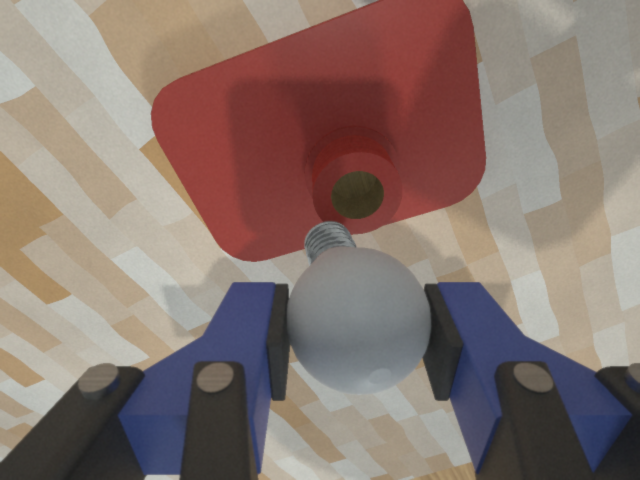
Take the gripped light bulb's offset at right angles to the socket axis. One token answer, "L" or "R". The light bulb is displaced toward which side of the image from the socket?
L
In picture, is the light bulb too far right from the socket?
No
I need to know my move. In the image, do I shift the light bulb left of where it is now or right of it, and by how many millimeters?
Right of it, 9 mm
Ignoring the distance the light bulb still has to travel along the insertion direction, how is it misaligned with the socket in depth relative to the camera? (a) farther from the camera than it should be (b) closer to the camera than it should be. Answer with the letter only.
a
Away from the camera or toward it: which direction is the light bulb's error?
Away from the camera.
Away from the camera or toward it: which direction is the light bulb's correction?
Toward the camera.
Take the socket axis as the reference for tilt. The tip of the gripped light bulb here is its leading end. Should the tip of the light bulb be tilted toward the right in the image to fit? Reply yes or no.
yes
